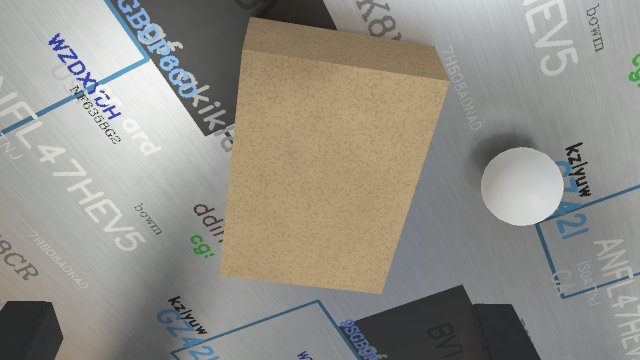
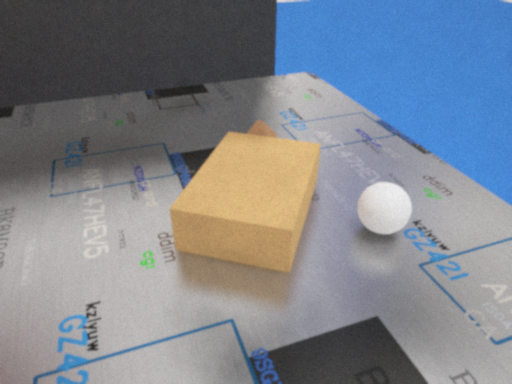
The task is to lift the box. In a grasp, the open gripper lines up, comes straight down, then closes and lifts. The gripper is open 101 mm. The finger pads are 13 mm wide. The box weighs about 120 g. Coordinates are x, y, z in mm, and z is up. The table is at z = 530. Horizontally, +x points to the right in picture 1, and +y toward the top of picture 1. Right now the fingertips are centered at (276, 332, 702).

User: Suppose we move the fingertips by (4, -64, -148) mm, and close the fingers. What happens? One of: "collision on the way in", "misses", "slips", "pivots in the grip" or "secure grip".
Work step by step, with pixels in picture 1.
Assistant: Open fingertips: (198, 185) and (394, 187)
Their height above the table: 24 mm
Way in: a finger hits the box at (400, 195).
Answer: collision on the way in
